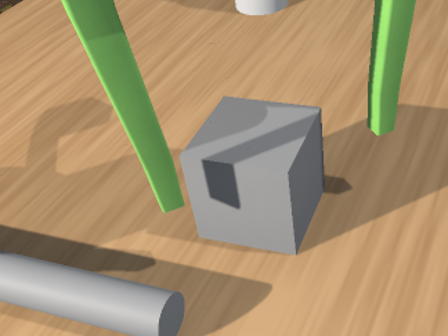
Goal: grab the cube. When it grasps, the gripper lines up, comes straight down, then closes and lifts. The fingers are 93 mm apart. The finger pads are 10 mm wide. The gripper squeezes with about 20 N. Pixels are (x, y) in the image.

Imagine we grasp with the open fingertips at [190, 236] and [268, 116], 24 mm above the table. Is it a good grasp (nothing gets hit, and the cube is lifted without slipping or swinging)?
Yes
